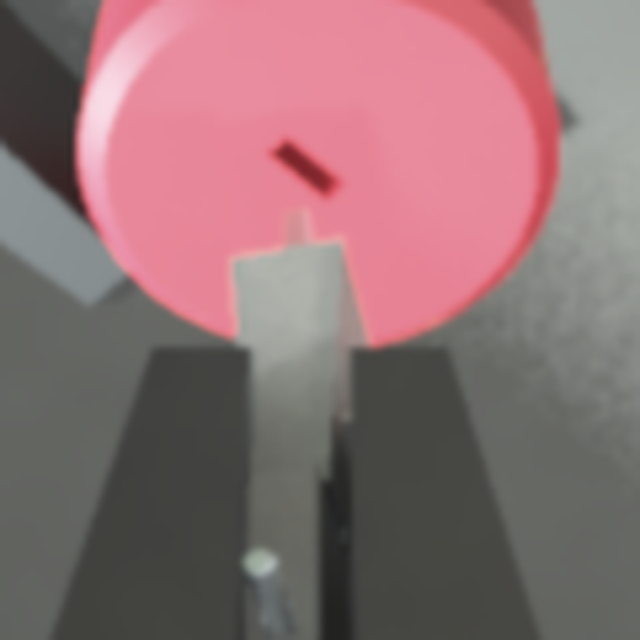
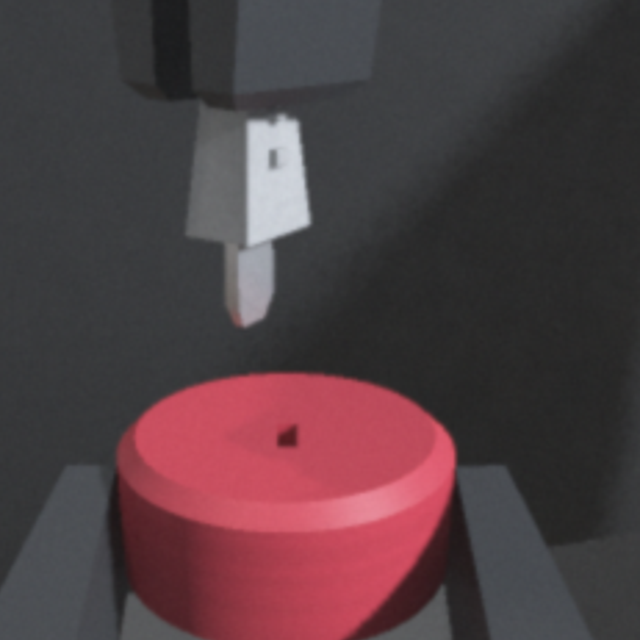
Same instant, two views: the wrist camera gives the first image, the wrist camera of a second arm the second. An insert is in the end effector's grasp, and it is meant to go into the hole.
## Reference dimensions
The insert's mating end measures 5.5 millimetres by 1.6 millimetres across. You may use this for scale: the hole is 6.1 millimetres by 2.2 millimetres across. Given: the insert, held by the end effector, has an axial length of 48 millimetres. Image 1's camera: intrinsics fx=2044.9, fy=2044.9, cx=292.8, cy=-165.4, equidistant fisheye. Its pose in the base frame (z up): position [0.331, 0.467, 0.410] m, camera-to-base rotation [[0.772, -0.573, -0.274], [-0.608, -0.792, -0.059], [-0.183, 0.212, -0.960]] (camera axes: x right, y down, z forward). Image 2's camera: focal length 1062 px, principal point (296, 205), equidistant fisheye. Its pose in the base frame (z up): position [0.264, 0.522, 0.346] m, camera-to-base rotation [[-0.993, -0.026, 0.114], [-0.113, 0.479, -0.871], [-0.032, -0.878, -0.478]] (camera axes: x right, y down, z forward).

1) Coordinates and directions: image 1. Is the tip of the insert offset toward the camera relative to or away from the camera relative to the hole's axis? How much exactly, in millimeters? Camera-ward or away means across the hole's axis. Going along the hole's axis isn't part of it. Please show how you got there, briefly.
Image 1: tip at (304, 224), hole at (307, 169)
Image 2: tip at (249, 321), hole at (287, 435)
Let g be the gap along the axis, d the offset away from image 1's camera, and s the offset to the right in image 1
s ≈ -0.1 mm
In image 1 it looks 3.7 mm out along the axis: 0.56 g + 0.83 d = 3.7
In image 2 it looks 11.2 mm out along the axis: 0.9 g + 0.29 d + 0.31 s = 11.2
Solving: g = 14.1 mm, d = -5.1 mm
=> 5.1 mm toward
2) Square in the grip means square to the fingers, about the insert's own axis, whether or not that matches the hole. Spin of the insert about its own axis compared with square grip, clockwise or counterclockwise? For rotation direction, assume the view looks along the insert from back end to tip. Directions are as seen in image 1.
counterclockwise
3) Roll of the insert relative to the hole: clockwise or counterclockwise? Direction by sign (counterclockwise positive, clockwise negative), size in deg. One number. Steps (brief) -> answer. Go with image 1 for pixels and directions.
Across its tip, its midline runs from (297, 225) to (311, 223)
Matched to the hole, that would run from (299, 228) to (309, 220)
So it's rolled about 33° clockwise
=> -33
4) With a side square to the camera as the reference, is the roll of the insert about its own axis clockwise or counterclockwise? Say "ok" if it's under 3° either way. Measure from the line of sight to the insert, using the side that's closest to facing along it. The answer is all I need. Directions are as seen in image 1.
counterclockwise
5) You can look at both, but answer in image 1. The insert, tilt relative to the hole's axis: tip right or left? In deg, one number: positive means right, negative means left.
0
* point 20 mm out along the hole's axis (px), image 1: (305, 338)
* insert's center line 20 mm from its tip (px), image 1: (302, 421)
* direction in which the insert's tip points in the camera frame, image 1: [0.01, -0.42, 0.91]
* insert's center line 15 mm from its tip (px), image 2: (248, 170)
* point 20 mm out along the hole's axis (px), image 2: (286, 253)
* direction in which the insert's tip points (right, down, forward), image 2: [0.00, 0.97, 0.22]
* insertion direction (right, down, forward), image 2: [0.00, 0.97, 0.23]
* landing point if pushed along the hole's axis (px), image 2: (251, 450)
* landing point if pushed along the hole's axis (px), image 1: (305, 111)
